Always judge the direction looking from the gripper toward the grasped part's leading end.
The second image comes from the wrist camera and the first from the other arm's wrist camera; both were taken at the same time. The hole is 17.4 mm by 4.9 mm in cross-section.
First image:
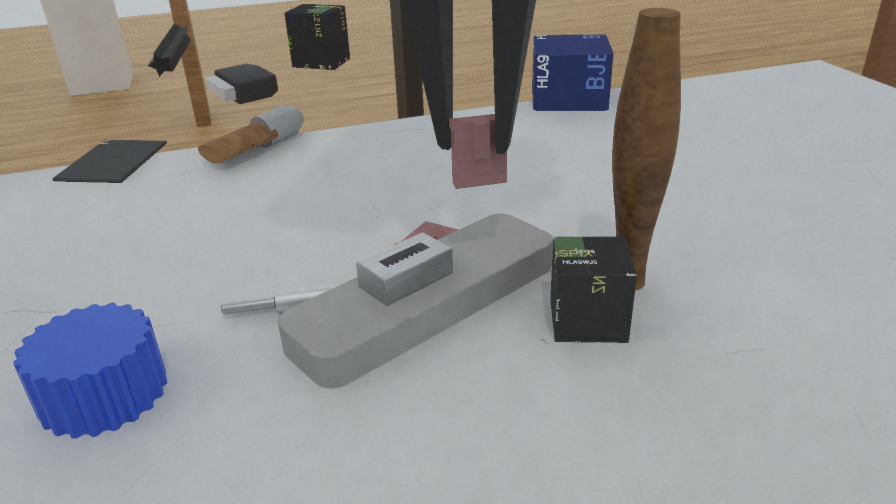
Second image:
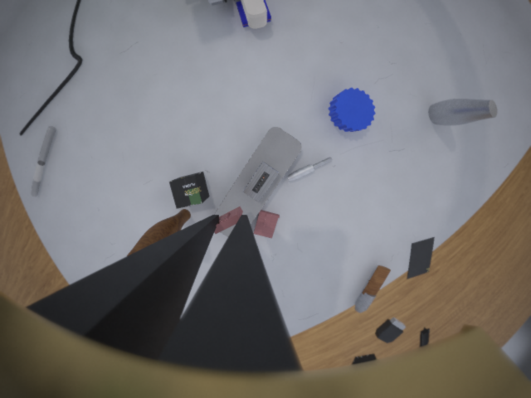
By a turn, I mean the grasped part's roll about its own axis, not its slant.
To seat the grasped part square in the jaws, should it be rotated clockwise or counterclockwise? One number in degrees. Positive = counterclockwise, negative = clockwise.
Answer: -28
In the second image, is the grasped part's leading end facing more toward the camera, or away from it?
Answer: away
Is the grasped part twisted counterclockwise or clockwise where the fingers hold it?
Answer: counterclockwise
